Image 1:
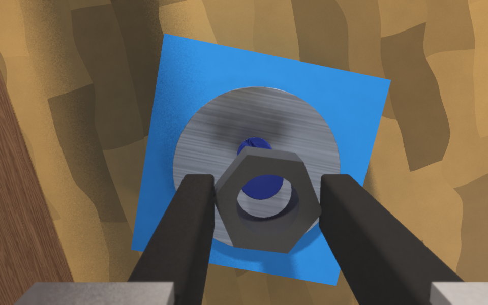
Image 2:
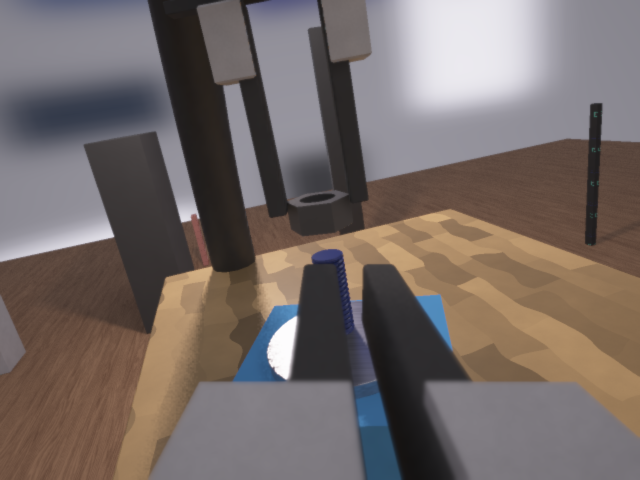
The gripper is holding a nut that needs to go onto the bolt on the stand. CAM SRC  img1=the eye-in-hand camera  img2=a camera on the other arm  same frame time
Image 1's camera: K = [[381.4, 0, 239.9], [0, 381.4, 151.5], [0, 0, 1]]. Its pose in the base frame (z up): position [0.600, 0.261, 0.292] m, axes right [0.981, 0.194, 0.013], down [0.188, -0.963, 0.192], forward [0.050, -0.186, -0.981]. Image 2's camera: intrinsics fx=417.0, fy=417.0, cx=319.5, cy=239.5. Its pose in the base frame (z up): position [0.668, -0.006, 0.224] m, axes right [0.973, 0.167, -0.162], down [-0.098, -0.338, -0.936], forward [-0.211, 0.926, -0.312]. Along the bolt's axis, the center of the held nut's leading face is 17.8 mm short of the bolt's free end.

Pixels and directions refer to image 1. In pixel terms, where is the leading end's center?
(263,190)

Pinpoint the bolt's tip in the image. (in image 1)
(261,178)

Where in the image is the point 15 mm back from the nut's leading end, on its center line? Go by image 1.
(267,203)

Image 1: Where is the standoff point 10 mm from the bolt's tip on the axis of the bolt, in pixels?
(262,184)

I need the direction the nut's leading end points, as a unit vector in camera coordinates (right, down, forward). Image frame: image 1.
[-0.03, -0.18, 0.98]

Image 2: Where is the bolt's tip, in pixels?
(326,254)

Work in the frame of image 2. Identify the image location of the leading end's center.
(321,226)

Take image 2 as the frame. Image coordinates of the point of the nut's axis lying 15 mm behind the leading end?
(317,201)

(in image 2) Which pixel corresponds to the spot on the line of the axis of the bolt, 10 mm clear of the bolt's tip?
(324,238)

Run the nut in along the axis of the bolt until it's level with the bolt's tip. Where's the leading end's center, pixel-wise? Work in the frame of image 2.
(326,254)

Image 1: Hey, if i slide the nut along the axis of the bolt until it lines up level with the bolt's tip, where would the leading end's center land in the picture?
(260,178)
